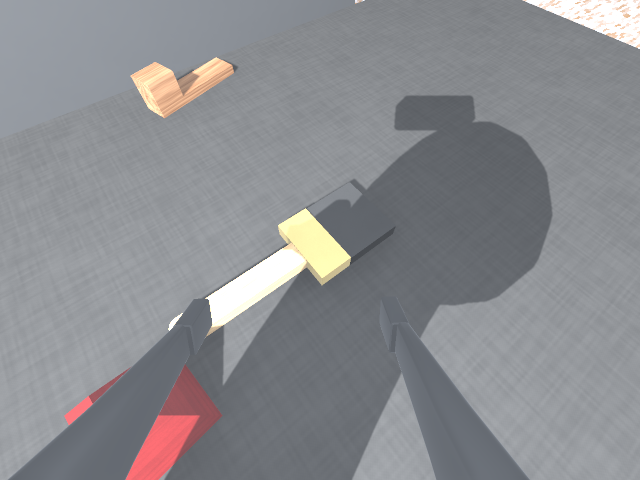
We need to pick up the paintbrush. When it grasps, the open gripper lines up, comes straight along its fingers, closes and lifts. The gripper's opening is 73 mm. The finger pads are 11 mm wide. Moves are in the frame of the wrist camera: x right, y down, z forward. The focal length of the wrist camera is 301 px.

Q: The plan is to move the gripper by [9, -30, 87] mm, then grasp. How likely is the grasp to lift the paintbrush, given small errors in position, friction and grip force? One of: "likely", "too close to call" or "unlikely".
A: unlikely

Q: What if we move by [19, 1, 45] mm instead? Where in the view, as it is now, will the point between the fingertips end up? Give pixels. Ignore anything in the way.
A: [333, 294]

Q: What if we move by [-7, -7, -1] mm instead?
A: [278, 295]

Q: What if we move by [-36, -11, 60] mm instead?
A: [246, 271]

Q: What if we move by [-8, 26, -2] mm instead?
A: [276, 372]

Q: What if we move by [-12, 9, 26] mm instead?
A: [277, 317]

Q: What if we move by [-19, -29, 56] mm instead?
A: [271, 242]

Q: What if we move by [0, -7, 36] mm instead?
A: [300, 283]

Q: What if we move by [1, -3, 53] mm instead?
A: [303, 284]
